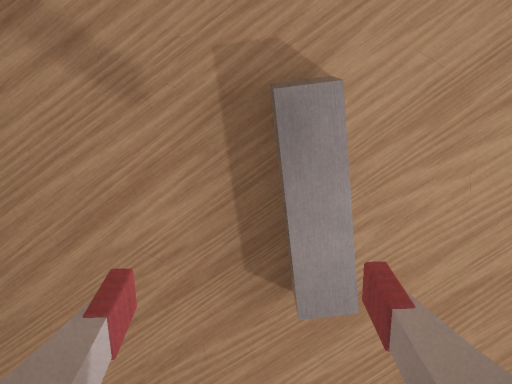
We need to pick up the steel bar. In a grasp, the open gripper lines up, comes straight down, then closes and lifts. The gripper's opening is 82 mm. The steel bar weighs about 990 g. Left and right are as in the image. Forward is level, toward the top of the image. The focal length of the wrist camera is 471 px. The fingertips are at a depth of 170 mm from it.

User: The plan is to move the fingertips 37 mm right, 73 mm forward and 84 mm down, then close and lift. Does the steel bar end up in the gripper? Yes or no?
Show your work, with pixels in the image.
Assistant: Open fingertips: [238, 67] and [406, 64]
Their height above the table: 18 mm
Way in: clear.
The fingers overlap it by 13 mm from their tips.
They meet a corner or a slope.
That's too steep for friction to hold.
Answer: No

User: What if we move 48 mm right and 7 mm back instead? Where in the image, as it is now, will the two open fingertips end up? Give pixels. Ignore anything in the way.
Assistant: [267, 302] and [489, 296]

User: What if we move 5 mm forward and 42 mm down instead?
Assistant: [155, 232] and [340, 227]

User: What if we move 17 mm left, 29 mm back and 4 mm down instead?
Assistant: [97, 352] and [310, 345]

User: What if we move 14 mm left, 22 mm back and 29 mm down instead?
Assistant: [121, 301] and [311, 296]
